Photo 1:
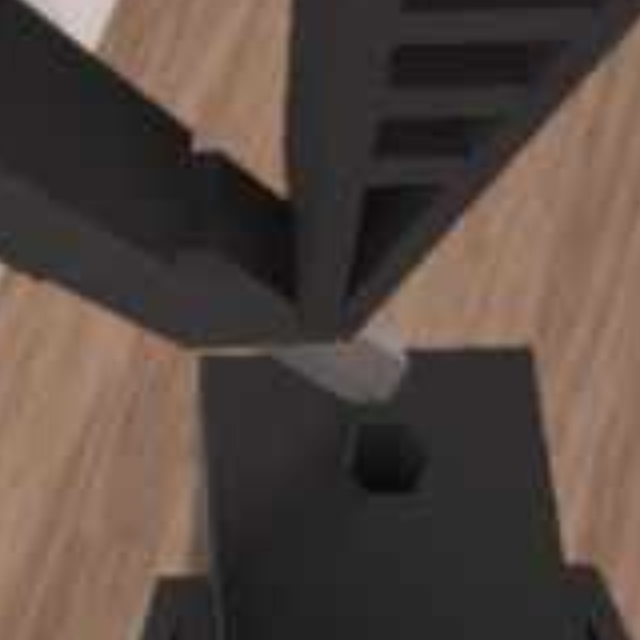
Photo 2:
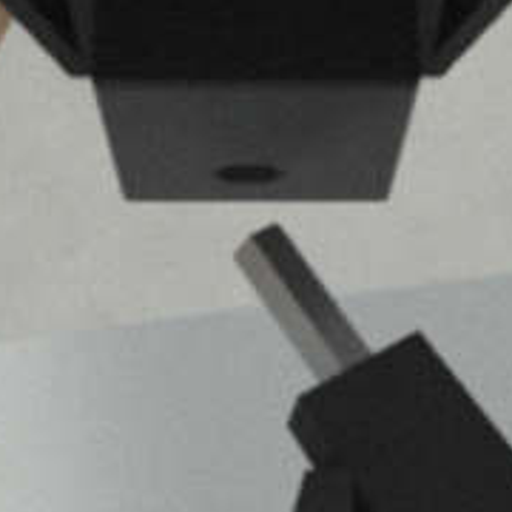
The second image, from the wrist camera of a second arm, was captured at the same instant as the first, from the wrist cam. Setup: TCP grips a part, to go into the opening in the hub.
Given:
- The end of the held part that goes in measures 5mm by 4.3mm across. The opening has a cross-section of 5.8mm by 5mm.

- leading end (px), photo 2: (258, 242)
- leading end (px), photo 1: (374, 369)
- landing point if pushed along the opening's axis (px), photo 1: (369, 404)
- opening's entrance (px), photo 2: (248, 174)
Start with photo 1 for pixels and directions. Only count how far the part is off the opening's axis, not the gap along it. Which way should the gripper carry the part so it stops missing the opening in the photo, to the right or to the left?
It should carry it to the right.
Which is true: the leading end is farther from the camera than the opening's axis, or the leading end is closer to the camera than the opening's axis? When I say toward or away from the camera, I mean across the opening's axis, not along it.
farther
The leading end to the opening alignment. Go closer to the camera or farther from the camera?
closer
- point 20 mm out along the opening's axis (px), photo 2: (248, 446)
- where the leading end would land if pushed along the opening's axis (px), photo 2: (258, 188)
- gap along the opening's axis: 4 mm
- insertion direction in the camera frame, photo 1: [0.02, 0.56, 0.83]
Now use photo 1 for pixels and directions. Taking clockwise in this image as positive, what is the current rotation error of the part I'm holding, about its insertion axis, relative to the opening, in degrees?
+14°
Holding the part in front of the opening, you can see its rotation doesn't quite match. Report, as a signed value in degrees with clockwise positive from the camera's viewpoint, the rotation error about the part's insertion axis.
+14 degrees
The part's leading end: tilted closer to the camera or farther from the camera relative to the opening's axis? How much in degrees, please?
19° farther
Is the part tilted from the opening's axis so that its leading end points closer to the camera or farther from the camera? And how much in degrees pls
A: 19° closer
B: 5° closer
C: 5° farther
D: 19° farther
D
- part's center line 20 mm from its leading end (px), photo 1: (207, 265)
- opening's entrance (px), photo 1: (386, 458)
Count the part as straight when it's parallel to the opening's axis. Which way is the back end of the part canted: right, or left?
It's canted left.
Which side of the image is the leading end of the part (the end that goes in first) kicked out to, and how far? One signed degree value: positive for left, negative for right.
-29°
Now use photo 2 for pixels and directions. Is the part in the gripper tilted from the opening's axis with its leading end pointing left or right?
left
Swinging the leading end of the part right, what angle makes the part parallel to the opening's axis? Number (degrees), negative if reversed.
33
